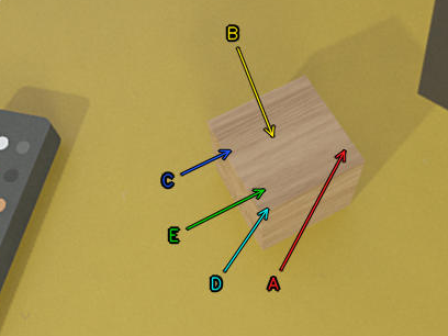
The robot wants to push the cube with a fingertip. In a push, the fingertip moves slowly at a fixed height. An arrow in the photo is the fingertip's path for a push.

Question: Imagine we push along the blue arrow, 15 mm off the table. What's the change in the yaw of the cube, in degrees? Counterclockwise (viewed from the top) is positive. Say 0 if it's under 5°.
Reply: -28
